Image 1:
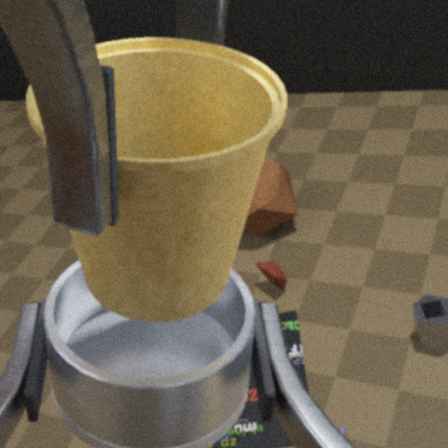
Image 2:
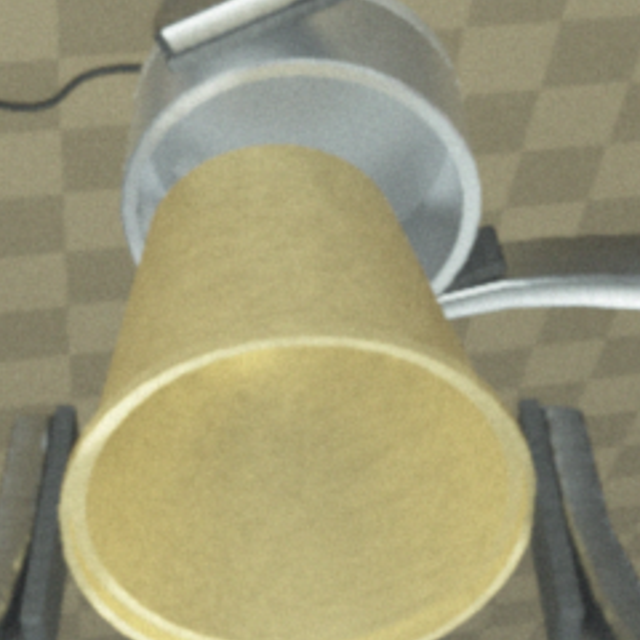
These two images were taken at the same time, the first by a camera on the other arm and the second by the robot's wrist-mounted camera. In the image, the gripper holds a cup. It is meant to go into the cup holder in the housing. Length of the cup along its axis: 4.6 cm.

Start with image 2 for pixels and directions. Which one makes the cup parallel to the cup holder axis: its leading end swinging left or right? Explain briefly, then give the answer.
Leading end at [272, 250]
30 mm back along its center line: [288, 410]
If it were straight, that would be at [272, 415]
The difference has a component of 16.3 px right
At about 8.76 px/mm, that's 16.3 / 8.76 = 1.9 mm
Its rear end leans asin(1.9 / 30) = 4° that way, so its leading end points left
Final answer: Right
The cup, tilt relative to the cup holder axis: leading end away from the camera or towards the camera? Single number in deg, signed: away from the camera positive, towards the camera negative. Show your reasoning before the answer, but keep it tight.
If it were straight, the cup would be seen about 39° from end-on
It's seen about 37° from end-on
Its rear end leans 39 - 37 = 2° towards the camera, so its leading end points away from the camera
Final answer: 2
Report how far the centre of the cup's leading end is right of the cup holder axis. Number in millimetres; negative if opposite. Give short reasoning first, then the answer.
Leading end at [272, 250], cup holder at [300, 213]
Gap along the axis ≈ 7.9 mm
Pushed straight in, it lands at [272, 213]
Its miss has a component of 27.5 px left
Scale that way ≈ 7.35 px/mm
Offset = 27.5 / 7.35 = 3.7 mm
Final answer: -3.7
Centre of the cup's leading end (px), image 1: [156, 267]
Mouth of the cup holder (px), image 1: [149, 303]
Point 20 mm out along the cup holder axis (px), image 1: [149, 234]
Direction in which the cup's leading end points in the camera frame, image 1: [0.01, 0.83, 0.56]
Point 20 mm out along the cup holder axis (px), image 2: [302, 311]
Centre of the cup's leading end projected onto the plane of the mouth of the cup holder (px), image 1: [156, 293]
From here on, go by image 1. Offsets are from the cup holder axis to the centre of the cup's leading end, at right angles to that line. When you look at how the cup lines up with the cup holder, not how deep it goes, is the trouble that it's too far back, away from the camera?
Yes
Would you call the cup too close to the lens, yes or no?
No
